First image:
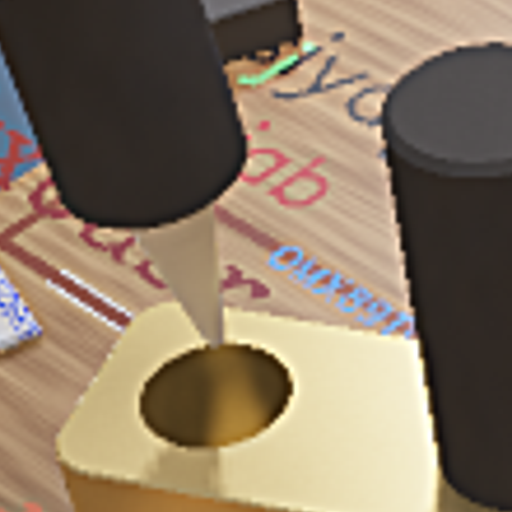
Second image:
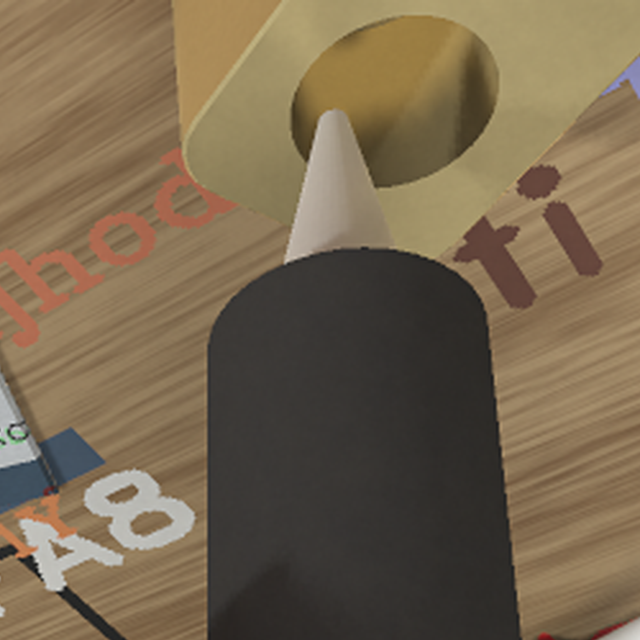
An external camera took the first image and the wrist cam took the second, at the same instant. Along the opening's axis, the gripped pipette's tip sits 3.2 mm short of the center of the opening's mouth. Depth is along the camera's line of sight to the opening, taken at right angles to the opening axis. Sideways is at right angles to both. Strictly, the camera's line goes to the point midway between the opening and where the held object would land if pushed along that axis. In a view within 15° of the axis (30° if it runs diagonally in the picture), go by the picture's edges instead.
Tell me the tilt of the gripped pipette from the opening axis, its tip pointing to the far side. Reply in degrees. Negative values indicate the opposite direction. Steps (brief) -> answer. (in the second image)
If it were straight, the gripped pipette would be seen about 37° from end-on
It's seen about 42° from end-on
Its tail end leans 42 - 37 = 5° to the far side, so its tip points to the near side
Final answer: -5
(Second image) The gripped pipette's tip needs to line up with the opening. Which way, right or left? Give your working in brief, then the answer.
Tip at (333, 120), opening at (393, 105)
Gap along the axis ≈ 3.2 mm
Pushed straight in, it lands at (329, 96)
Its miss has a component of 61.3 px left
Scale that way ≈ 12.94 px/mm
Offset = 61.3 / 12.94 = 4.7 mm
Final answer: Right
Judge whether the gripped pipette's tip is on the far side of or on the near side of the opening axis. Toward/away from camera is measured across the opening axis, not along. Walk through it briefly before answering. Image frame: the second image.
The second image: tip at (333, 120), opening at (393, 105)
The first image: tip at (216, 339), opening at (216, 395)
Let g be the gap along the axis, d the offset away from the second image's camera, and s the offset to the right in the second image
s ≈ -4.7 mm
In the second image it looks -0.2 mm out along the axis: 0.61 g + 0.79 d + 0.02 s = -0.2
In the first image it looks 5.8 mm out along the axis: 0.74 g - 0.16 d - 0.65 s = 5.8
Solving: g = 3.2 mm, d = -2.6 mm
Final answer: Near side
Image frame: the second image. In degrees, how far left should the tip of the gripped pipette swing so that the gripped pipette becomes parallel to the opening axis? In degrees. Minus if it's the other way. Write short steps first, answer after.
Tip at (333, 120)
30 mm back along its center line: (348, 410)
If it were straight, that would be at (373, 384)
The difference has a component of 29.9 px left
At about 14.66 px/mm, that's 29.9 / 14.66 = 2.0 mm
Its tail end leans asin(2.0 / 30) = 4° that way, so its tip points right
Final answer: +4
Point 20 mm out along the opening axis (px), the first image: (182, 254)
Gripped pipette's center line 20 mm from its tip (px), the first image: (164, 196)
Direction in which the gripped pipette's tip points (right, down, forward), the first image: [0.12, 0.70, 0.70]
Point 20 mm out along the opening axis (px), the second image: (423, 269)
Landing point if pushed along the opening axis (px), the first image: (221, 361)
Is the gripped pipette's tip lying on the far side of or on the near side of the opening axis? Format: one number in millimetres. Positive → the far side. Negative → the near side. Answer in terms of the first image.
+5.2
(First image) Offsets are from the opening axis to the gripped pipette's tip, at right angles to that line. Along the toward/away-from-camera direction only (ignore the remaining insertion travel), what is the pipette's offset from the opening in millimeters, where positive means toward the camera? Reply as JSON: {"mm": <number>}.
{"mm": -5.2}
